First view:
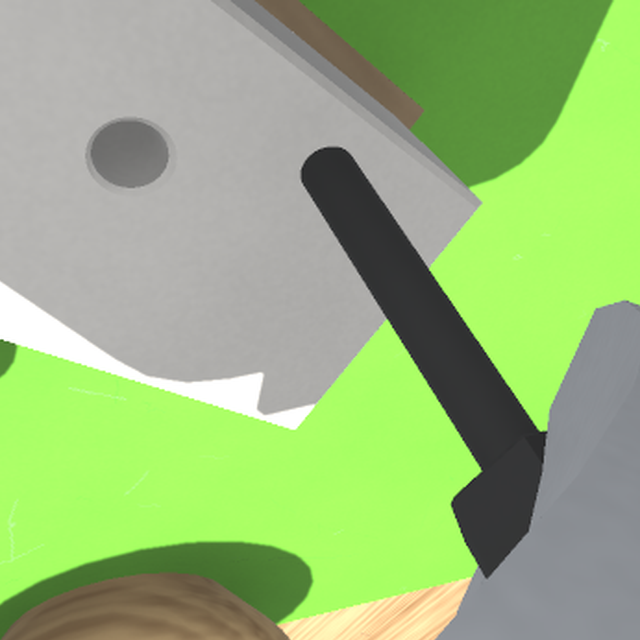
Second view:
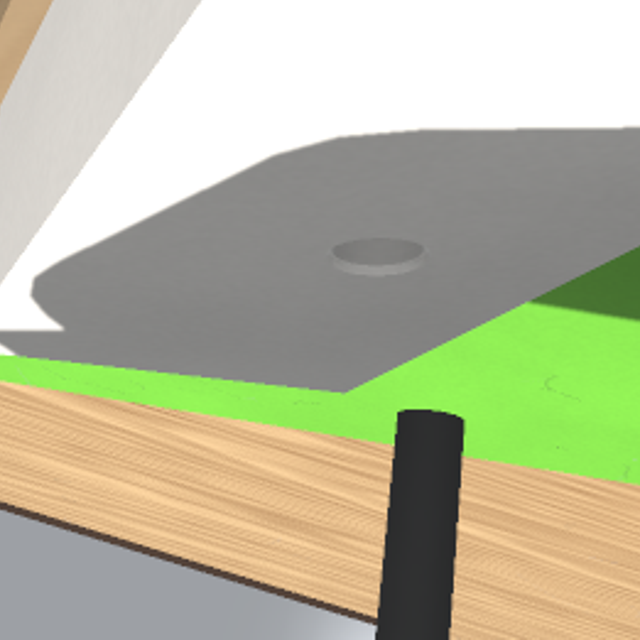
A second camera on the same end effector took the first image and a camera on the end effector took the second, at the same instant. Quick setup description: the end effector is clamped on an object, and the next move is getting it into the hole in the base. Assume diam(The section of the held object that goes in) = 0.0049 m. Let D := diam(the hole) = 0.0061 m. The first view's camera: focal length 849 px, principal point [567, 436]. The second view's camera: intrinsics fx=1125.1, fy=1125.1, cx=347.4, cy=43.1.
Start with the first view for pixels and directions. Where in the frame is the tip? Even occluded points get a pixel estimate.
[328, 171]

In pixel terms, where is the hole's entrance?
[132, 157]

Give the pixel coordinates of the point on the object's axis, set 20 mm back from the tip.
[430, 328]

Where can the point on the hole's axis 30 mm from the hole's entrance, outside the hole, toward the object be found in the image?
[271, 376]

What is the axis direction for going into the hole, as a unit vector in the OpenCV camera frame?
[-0.56, -0.65, 0.51]

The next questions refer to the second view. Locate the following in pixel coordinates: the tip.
[431, 417]

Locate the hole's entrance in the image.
[378, 257]

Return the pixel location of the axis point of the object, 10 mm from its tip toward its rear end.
[418, 567]

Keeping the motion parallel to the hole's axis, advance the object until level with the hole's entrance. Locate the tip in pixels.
[426, 318]

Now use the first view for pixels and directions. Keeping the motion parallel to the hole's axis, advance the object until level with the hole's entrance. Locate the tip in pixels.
[294, 131]

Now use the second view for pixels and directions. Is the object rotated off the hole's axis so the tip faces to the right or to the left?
right

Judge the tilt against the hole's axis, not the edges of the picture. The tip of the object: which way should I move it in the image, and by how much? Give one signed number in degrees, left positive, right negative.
8°

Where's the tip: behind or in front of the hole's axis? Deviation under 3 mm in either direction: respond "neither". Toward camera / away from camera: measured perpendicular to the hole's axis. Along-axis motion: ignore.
behind

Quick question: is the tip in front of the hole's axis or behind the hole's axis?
behind

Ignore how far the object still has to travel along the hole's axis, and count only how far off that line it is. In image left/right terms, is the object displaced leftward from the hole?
No

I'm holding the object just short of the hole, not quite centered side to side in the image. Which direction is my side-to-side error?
Rightward.
